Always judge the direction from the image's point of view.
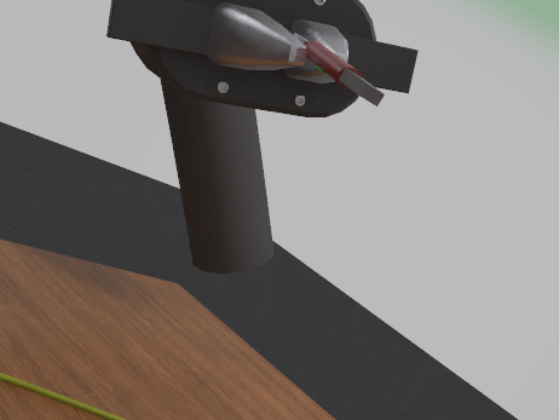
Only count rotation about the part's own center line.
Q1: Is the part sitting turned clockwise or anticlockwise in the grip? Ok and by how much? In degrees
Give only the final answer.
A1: clockwise, 19°

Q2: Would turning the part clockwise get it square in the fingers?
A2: no
